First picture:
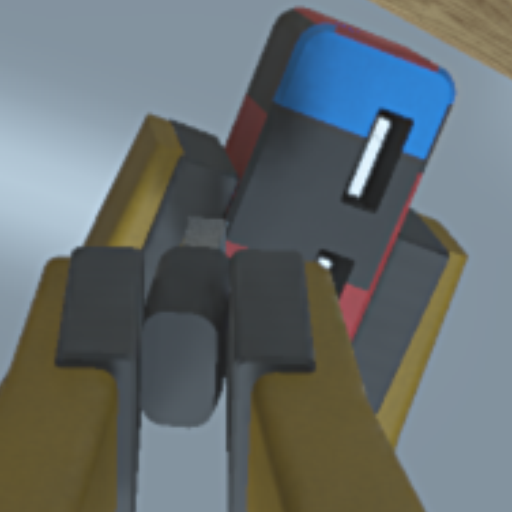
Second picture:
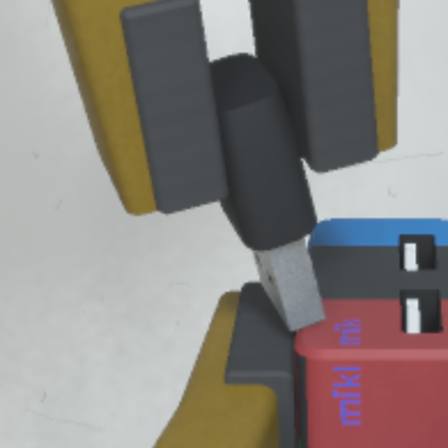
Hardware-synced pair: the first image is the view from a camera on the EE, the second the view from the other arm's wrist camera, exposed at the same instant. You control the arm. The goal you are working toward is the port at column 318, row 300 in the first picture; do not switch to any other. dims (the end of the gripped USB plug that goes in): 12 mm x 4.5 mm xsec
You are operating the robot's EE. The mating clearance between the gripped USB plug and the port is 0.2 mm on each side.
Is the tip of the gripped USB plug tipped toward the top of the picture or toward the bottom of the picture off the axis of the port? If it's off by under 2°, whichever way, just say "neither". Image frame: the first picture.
up

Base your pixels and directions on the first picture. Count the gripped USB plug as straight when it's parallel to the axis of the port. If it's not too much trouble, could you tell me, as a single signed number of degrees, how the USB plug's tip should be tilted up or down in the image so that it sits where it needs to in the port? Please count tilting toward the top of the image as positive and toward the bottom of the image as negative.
-6°

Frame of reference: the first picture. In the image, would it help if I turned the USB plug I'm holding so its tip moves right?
No

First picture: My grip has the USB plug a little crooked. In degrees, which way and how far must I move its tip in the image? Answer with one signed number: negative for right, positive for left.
14°

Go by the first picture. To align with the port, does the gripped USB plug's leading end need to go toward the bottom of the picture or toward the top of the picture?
down

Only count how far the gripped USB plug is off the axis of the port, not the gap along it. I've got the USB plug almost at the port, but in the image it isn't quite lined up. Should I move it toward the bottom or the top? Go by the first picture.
bottom

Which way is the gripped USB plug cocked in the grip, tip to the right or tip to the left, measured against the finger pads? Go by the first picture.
right

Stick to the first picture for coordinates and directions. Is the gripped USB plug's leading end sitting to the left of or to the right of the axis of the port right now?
left

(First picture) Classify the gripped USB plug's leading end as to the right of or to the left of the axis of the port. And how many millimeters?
left, 14.1 mm

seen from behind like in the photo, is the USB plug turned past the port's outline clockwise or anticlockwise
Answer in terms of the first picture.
anticlockwise

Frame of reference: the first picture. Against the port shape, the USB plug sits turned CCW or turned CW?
CCW

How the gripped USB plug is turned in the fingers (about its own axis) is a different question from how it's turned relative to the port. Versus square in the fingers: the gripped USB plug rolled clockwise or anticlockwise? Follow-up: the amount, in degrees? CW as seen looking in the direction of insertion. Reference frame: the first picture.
clockwise, 1°
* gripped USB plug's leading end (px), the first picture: (206,264)
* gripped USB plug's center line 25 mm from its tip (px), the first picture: (182,353)
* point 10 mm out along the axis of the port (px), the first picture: (336,325)
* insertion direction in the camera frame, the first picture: [-0.13, -0.27, 0.95]
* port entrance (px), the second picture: (420,310)
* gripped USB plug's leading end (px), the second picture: (293,301)
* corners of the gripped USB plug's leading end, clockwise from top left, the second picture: (260,283), (295,271), (327,319), (290,333)
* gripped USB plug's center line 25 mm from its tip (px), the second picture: (241,116)
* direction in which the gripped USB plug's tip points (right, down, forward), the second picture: [0.19, 0.80, 0.57]
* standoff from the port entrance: 1.3 mm
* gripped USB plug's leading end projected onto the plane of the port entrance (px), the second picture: (293,311)
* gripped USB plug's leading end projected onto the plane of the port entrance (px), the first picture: (204,262)
